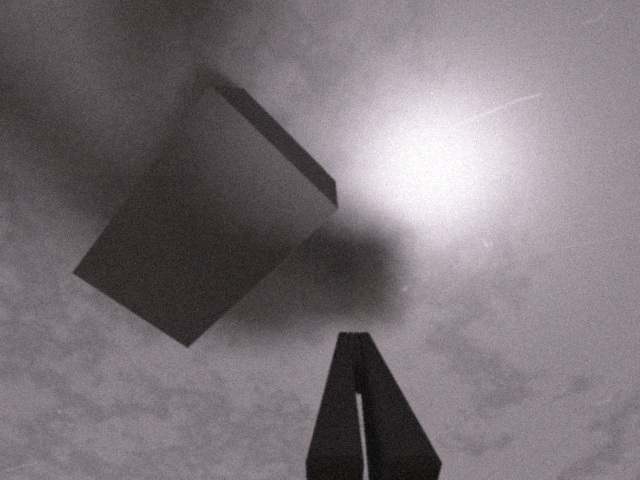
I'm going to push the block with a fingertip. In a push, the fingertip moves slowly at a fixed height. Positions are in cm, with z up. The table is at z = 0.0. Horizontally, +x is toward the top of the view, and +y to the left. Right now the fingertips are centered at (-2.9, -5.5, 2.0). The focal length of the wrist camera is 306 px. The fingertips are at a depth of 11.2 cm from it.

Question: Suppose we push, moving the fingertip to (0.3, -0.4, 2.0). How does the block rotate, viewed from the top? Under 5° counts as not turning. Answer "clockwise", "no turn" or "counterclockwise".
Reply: clockwise

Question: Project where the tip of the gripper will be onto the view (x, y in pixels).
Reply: (201, 269)

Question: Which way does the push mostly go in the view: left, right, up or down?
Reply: left

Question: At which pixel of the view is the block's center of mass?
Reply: (214, 223)

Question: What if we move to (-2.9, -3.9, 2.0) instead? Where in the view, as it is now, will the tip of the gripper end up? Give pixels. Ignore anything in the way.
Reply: (309, 345)

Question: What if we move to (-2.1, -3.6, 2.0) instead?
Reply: (300, 326)
